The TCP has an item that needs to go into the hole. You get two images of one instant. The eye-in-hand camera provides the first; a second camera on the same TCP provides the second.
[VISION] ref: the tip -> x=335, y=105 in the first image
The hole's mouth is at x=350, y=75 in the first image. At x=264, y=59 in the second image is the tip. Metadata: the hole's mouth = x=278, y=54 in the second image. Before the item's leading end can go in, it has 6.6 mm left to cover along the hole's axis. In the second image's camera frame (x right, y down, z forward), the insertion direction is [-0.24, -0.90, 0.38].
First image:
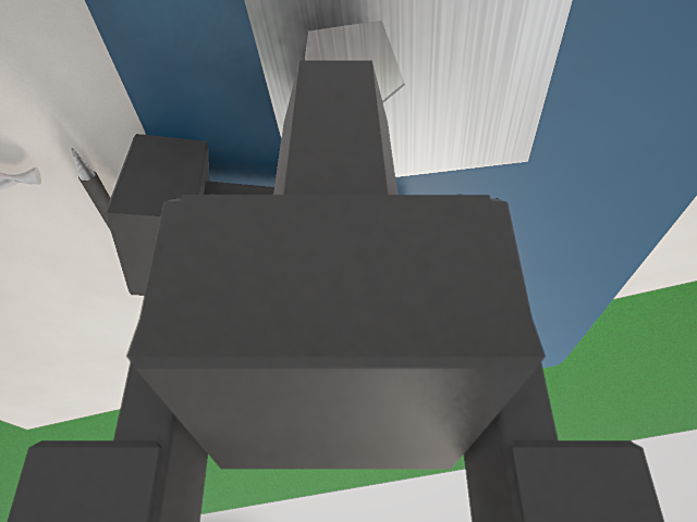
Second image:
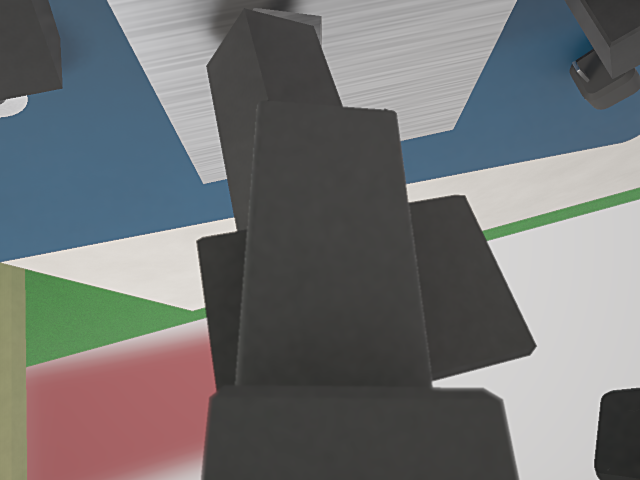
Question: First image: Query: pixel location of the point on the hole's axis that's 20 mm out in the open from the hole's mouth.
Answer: x=353, y=112
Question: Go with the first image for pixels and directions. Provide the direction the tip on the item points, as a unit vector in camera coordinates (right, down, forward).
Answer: [0.00, -0.77, 0.63]
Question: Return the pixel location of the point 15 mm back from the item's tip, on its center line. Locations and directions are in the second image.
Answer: x=274, y=97
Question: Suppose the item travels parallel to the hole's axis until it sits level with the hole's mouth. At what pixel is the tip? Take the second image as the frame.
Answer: x=260, y=43
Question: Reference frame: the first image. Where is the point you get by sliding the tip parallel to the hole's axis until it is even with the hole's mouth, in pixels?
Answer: x=335, y=93
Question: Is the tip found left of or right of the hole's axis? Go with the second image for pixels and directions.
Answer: Left
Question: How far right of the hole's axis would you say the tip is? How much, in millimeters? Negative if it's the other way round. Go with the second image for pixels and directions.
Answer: -4
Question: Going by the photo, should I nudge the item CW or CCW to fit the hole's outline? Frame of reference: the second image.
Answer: Nudge it 7.4° CCW.
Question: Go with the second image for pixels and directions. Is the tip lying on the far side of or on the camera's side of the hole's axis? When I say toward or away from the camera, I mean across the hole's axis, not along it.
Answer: Camera's side
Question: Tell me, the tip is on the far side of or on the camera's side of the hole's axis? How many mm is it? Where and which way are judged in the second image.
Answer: Camera's side, 6 mm
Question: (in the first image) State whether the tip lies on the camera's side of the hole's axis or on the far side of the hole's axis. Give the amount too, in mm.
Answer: Far side, 5 mm
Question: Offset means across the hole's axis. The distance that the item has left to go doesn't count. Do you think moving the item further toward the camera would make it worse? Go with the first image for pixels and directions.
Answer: No
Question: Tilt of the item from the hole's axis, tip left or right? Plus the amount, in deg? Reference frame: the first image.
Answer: Right, 1.3°
